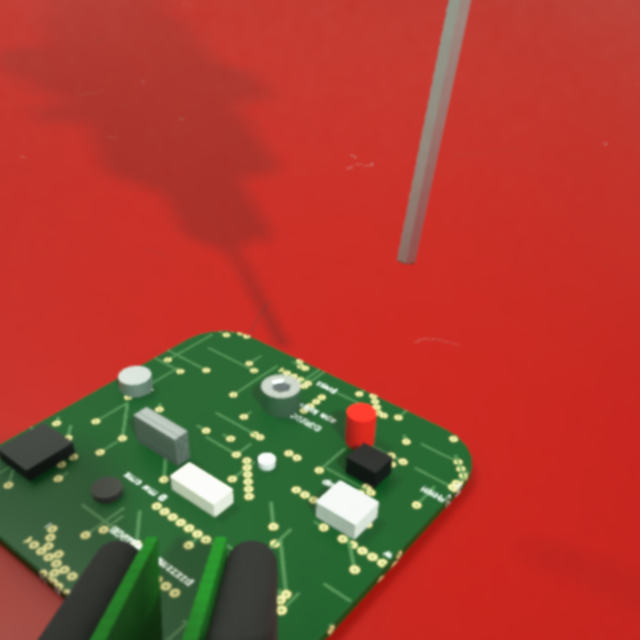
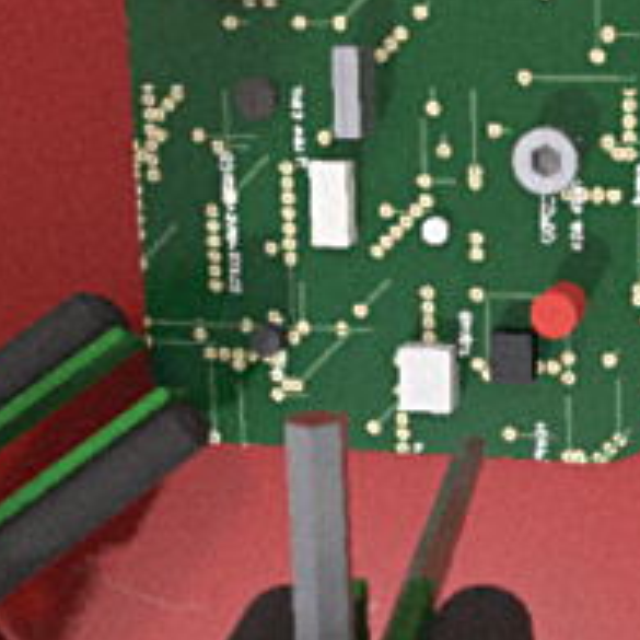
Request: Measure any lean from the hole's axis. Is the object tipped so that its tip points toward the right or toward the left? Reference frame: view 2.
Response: Its tip points toward the left.

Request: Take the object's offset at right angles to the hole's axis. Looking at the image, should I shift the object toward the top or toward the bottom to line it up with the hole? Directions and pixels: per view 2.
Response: Shift it toward the top of the image.
